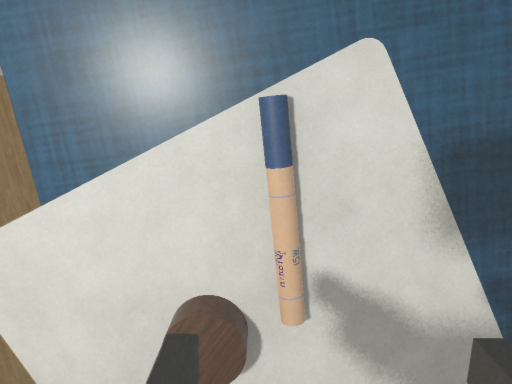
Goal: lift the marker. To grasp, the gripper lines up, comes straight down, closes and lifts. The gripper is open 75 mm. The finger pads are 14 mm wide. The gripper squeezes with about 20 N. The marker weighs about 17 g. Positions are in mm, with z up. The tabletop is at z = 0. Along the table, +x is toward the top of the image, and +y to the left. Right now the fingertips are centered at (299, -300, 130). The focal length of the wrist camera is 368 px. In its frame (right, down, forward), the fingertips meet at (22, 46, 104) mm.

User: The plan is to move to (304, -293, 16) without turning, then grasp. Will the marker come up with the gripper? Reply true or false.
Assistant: false

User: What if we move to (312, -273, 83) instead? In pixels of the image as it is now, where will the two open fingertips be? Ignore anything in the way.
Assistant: (151, 245) and (338, 247)
